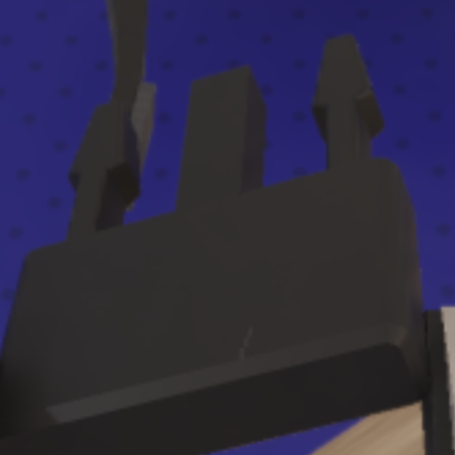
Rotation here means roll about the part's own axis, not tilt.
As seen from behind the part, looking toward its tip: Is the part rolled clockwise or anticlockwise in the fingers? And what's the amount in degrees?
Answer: 19° anticlockwise
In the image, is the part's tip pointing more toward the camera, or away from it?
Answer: Away
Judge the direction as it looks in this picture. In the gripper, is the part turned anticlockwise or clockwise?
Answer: Anticlockwise
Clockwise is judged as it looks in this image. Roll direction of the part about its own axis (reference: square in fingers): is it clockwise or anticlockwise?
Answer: Anticlockwise
